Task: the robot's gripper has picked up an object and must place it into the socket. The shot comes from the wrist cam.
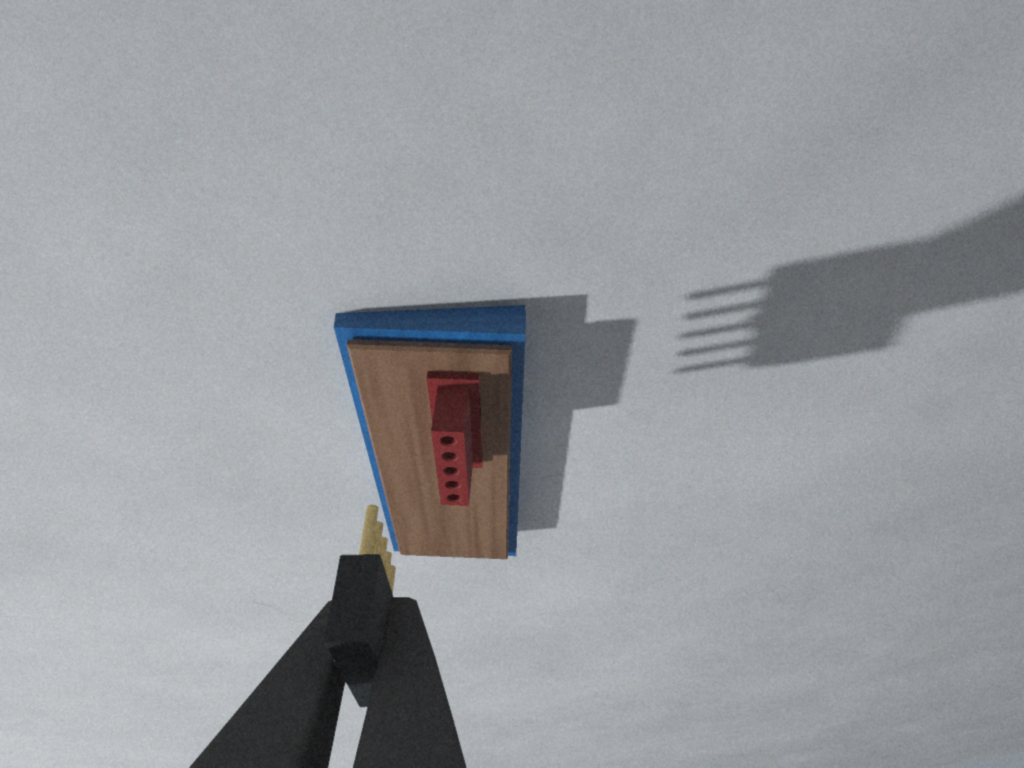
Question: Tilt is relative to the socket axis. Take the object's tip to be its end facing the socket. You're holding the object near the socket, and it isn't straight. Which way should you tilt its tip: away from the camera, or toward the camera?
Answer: toward

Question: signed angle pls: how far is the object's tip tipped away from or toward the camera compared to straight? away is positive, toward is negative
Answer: +3°

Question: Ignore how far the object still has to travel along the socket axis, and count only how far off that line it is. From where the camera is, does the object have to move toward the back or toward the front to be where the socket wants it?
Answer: back

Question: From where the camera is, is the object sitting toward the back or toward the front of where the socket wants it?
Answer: front

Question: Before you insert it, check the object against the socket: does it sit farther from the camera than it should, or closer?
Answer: Closer

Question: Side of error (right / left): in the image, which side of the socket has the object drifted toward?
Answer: Left

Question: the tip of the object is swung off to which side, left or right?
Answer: left

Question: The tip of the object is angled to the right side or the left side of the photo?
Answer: It is angled to the left side.
